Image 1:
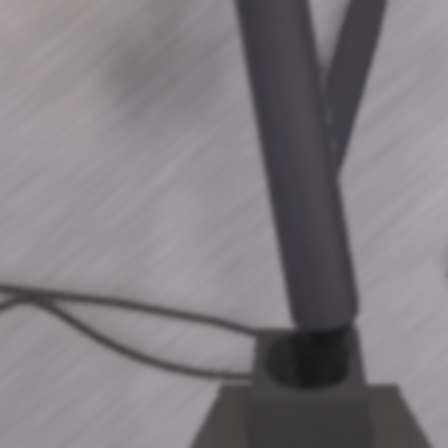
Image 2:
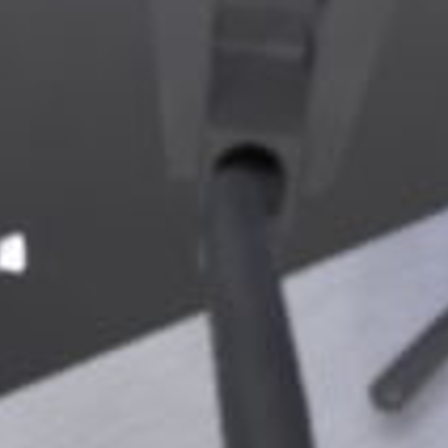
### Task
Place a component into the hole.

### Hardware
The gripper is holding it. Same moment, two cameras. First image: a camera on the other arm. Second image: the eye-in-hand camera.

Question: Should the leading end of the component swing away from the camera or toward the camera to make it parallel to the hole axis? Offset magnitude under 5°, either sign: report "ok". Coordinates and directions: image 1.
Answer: ok
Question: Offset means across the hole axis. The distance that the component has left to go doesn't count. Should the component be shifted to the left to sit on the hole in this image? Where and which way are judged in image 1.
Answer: Yes
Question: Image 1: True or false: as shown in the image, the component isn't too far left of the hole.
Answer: True
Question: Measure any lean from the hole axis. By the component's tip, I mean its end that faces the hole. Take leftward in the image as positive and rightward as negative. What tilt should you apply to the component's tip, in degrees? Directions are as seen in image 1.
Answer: 7.9°
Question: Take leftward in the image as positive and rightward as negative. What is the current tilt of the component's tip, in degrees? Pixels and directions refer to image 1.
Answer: -7.9°
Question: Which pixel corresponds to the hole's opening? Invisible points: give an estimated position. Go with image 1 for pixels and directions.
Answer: [307, 359]
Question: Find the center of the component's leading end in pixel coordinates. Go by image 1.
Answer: [329, 331]
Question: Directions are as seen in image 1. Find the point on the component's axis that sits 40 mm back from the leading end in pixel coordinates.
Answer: [285, 75]
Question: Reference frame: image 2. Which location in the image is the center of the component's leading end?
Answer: [227, 197]
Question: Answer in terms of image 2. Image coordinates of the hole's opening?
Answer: [248, 186]
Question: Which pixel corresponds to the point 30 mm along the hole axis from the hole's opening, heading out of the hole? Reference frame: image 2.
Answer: [240, 280]
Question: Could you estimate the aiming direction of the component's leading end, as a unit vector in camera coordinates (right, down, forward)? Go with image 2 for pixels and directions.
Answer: [-0.11, -0.37, 0.92]
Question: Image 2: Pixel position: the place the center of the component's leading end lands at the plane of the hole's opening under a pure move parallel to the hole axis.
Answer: [229, 184]
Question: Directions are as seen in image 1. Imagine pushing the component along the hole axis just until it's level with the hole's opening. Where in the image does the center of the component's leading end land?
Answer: [329, 359]
